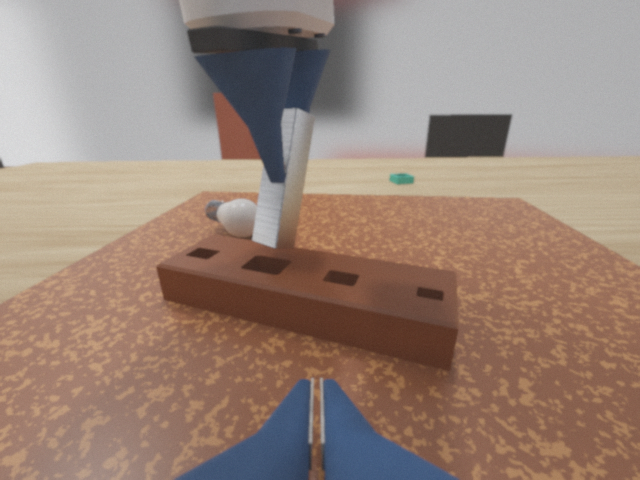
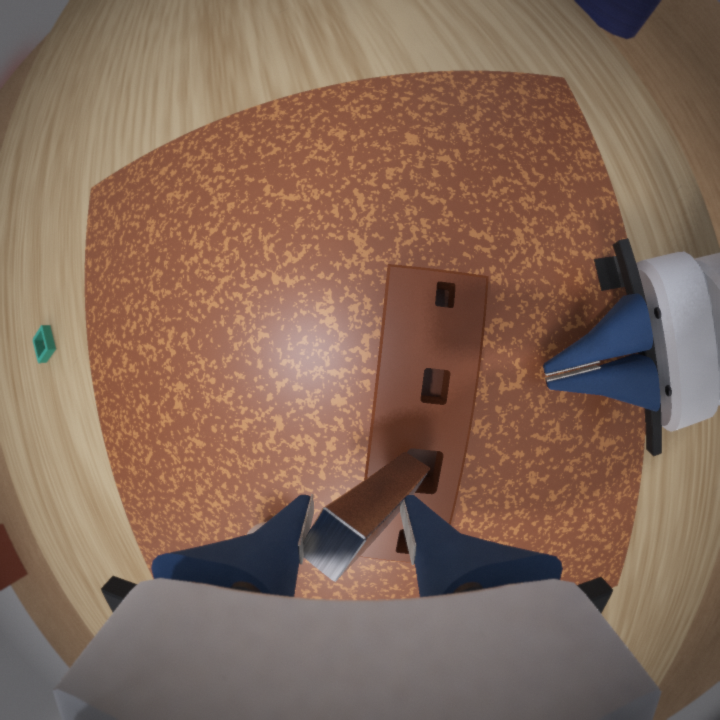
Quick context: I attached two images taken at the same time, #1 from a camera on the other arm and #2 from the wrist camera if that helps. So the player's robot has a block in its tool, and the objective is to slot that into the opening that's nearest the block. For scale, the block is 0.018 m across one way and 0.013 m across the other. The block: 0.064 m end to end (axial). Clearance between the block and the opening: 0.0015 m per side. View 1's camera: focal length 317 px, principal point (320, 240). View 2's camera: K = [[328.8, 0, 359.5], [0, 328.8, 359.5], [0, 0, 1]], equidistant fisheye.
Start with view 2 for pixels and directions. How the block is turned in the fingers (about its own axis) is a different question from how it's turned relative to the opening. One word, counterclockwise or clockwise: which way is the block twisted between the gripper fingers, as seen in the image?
clockwise
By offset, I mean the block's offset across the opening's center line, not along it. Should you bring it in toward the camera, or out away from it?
Out away from it
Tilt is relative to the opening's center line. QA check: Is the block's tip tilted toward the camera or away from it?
The tip is tilted 8° away from the camera.
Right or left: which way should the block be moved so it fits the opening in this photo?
right
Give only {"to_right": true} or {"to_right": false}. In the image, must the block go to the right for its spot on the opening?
{"to_right": true}
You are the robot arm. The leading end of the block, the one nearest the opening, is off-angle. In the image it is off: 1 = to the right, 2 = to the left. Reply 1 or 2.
1
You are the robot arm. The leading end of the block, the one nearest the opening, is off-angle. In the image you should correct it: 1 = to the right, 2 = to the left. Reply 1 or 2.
2
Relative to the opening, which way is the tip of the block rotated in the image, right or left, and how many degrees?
Right, 17 degrees
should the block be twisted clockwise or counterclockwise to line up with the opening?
counterclockwise
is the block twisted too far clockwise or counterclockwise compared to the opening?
clockwise
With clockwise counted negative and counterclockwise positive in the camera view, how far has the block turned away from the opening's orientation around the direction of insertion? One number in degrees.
-22°
